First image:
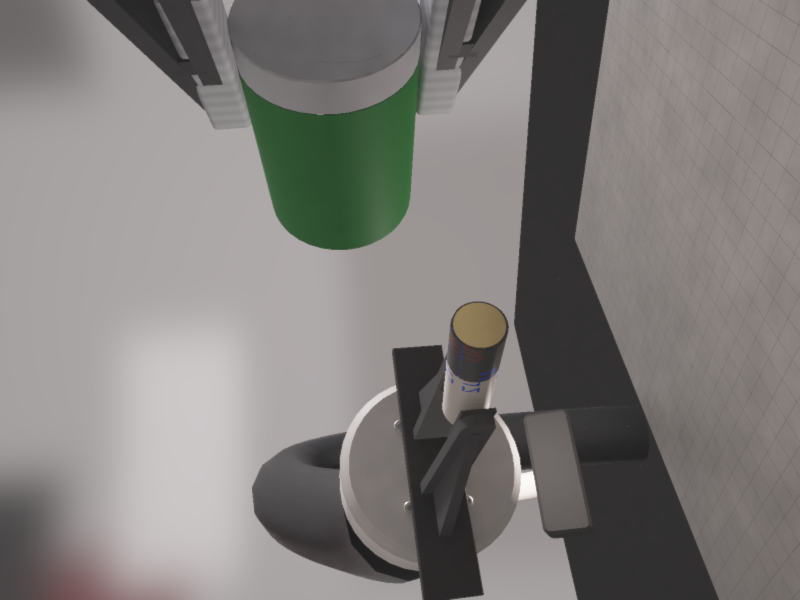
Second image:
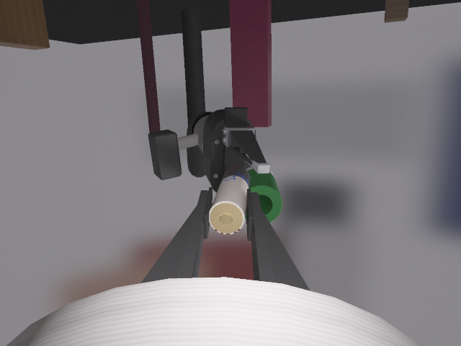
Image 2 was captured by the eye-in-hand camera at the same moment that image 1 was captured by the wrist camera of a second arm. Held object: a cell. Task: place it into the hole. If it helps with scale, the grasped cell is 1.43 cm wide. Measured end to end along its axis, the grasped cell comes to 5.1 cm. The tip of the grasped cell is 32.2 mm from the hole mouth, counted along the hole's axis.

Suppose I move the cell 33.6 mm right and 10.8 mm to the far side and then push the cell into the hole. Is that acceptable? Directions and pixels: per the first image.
No. That move goes the wrong way. Tilt the cell's tail end 3° left and 4° to the far side, pivoting on its tip. Shift the cell 33.6 mm left and 10.8 mm to the far side. Then push it straight in.
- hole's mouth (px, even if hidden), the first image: [341, 193]
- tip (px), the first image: [479, 324]
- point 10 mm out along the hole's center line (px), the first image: [344, 222]
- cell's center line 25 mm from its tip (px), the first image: [471, 371]
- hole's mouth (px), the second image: [260, 205]
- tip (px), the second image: [236, 178]
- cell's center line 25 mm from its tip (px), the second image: [232, 195]
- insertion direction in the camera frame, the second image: [0.02, -0.33, 0.94]
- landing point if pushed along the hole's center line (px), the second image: [236, 160]
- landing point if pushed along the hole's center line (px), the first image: [502, 251]
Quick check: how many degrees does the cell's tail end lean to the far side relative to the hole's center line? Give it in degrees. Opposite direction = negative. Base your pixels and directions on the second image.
-3
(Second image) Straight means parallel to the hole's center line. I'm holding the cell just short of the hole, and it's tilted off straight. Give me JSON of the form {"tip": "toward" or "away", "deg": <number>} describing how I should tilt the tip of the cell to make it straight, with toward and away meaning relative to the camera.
{"tip": "toward", "deg": 3}
